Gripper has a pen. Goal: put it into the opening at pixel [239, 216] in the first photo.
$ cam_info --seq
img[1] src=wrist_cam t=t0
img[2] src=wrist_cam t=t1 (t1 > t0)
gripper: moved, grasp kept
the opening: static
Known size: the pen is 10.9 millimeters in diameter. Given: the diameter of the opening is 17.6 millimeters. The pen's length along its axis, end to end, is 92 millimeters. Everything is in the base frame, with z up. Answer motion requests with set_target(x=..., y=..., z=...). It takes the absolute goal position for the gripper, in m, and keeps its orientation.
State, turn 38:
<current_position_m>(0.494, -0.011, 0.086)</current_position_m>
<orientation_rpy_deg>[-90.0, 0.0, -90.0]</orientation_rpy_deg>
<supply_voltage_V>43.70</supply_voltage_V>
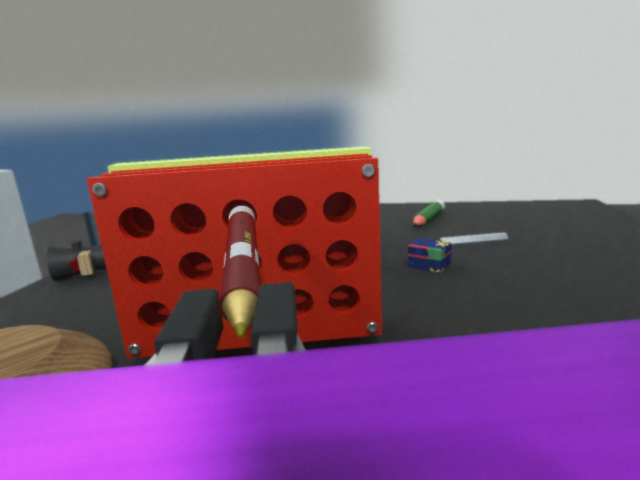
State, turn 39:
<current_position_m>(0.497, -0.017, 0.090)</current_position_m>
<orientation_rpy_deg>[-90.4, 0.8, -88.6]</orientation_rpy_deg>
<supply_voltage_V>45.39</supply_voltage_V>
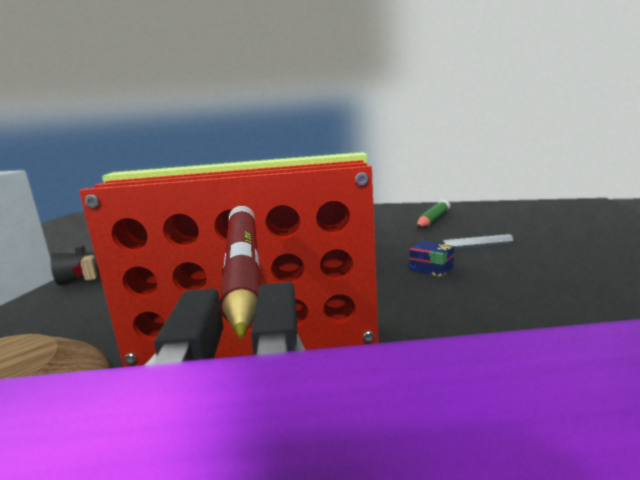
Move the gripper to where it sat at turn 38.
set_target(x=0.494, y=-0.011, z=0.086)

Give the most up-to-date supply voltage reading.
45.39 V

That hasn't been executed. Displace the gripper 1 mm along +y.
set_target(x=0.497, y=-0.016, z=0.090)
